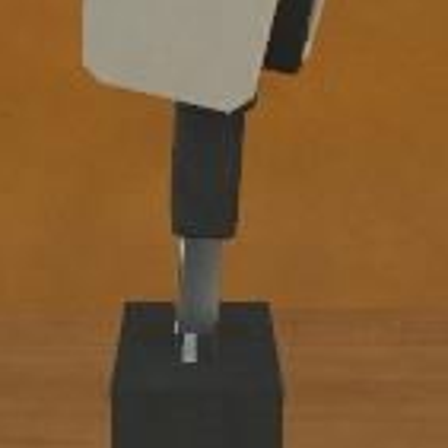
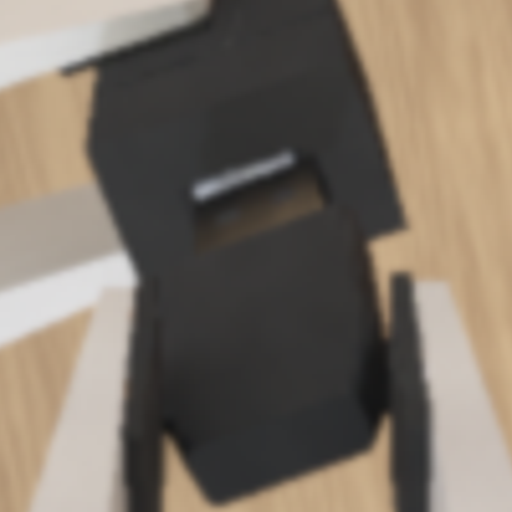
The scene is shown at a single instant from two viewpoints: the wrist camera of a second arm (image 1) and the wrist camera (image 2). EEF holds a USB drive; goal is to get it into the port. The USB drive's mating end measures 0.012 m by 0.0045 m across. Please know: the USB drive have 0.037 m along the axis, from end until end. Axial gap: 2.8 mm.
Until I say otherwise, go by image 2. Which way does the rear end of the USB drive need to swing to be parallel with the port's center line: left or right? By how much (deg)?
right, 1°

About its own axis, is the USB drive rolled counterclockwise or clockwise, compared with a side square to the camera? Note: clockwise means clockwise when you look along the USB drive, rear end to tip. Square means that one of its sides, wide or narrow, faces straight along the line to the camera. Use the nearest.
counterclockwise

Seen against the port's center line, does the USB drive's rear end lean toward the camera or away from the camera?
away

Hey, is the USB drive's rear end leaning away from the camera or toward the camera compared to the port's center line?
away

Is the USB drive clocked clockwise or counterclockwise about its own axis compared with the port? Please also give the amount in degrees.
counterclockwise, 2°

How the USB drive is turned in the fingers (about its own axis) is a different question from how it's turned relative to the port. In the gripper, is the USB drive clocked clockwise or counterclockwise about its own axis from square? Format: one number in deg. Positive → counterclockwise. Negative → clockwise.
21

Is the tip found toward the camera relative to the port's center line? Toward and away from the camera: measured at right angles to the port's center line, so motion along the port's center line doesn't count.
yes

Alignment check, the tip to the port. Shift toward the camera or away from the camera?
away

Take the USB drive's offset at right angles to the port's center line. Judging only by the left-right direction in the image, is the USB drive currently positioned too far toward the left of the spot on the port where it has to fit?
No
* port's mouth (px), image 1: (196, 340)
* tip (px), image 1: (194, 313)
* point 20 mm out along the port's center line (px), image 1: (196, 173)
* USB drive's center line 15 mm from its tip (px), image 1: (202, 189)
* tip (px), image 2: (262, 196)
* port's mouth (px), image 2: (247, 190)
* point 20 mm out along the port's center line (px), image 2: (256, 295)
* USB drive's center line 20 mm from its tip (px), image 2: (271, 318)
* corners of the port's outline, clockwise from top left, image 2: (177, 190), (300, 145), (318, 190), (195, 234)
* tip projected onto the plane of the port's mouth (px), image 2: (261, 182)
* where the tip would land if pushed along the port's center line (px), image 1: (194, 336)
